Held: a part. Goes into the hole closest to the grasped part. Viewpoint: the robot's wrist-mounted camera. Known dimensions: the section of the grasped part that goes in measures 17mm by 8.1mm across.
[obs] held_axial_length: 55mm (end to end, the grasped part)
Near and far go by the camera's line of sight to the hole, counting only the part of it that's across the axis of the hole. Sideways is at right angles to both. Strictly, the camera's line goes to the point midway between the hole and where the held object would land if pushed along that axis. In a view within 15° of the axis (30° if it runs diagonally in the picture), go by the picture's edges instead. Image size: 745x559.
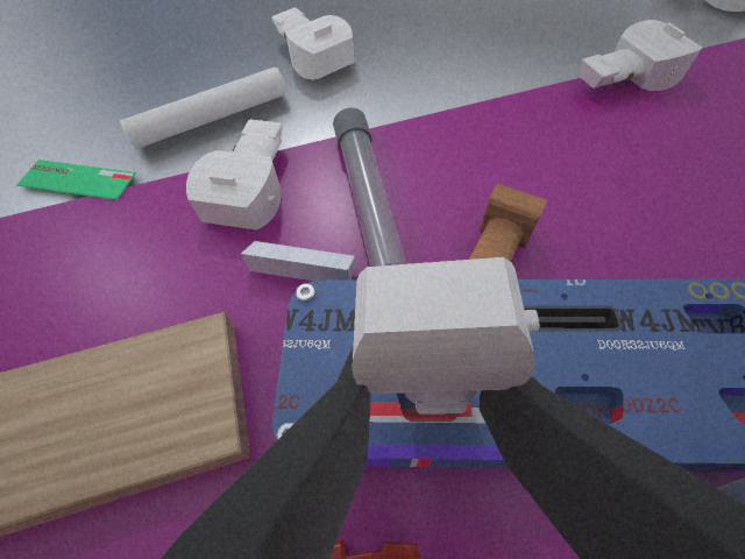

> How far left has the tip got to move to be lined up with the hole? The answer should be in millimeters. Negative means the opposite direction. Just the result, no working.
+2.6
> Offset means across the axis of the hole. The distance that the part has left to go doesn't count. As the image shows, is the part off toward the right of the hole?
Yes
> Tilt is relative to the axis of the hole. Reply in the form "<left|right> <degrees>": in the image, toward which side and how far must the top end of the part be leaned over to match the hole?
right 7
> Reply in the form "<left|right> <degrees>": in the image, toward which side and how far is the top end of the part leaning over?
left 7
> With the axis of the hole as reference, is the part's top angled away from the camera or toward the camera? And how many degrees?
Away, 1 deg
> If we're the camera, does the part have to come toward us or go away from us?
toward us
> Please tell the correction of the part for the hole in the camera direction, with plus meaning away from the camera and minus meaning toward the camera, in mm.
-1.1 mm
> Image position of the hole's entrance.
(429, 403)
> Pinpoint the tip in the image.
(440, 399)
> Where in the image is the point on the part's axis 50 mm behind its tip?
(436, 308)
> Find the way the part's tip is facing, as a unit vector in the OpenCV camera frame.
[0.15, 0.57, 0.81]
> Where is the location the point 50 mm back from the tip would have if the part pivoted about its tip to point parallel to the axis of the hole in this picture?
(469, 323)
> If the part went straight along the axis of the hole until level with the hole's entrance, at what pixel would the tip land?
(439, 402)
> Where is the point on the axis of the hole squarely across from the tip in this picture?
(430, 400)
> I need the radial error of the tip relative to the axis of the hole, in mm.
2.8 mm
